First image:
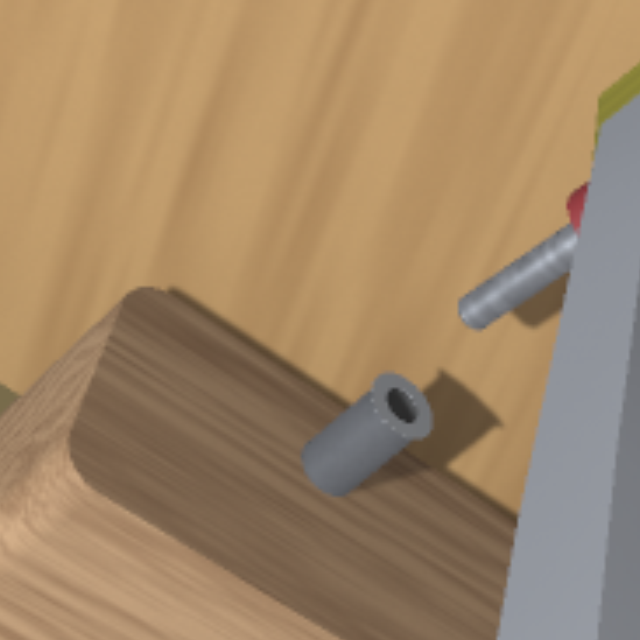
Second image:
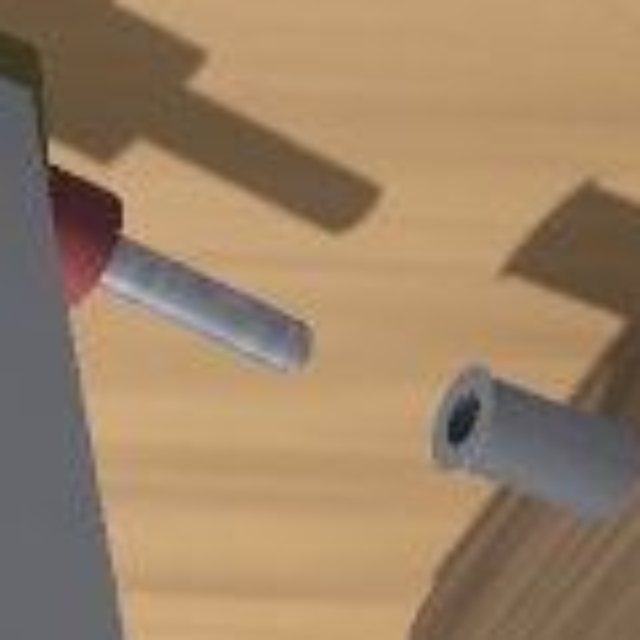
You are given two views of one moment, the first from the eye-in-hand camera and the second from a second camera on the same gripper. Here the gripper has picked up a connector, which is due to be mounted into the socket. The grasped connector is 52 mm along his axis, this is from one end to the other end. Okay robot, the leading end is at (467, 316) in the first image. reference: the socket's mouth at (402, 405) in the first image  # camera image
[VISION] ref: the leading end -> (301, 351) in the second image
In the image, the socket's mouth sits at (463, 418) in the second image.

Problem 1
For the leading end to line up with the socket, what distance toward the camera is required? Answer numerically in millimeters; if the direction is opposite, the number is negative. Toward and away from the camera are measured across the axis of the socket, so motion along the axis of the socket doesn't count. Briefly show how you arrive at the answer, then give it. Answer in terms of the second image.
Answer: The second image: leading end at (301, 351), socket at (463, 418)
The first image: leading end at (467, 316), socket at (402, 405)
Let g be the gap along the axis, d the offset away from the second image's camera, and s the offset downward in the second image
s ≈ -0.4 mm
In the second image it looks 12.1 mm out along the axis: 0.89 g + 0.45 d = 12.1
In the first image it looks -2.8 mm across the axis (down is positive): -0.86 d - 0.51 s = -2.8
Solving: g = 11.8 mm, d = 3.5 mm
Answer: 3.5

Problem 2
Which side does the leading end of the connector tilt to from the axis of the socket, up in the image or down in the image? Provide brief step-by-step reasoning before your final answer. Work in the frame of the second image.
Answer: Leading end at (301, 351)
10 mm back along its center line: (184, 296)
If it were straight, that would be at (177, 305)
The difference has a component of 11.2 px up in the image
At about 14.19 px/mm, that's 11.2 / 14.19 = 0.8 mm
Its tail end leans asin(0.8 / 10) = 5° that way, so its leading end points down in the image
Answer: down

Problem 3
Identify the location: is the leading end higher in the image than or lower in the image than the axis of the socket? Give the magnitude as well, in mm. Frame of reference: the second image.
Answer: 0.4 mm higher

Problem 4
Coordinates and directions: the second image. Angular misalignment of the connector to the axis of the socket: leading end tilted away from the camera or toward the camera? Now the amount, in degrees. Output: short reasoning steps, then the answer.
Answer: If it were straight, the connector would be seen about 67° from end-on
It's seen about 64° from end-on
Its tail end leans 67 - 64 = 3° toward the camera, so its leading end points away from the camera
Answer: 3° away
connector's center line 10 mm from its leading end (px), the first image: (538, 268)
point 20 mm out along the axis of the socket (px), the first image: (528, 300)
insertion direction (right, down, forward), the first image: [-0.70, 0.60, 0.39]
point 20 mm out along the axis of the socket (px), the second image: (215, 326)
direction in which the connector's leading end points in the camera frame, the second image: [0.86, 0.42, 0.28]
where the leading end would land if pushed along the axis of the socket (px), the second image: (444, 405)
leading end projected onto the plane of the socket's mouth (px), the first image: (395, 377)
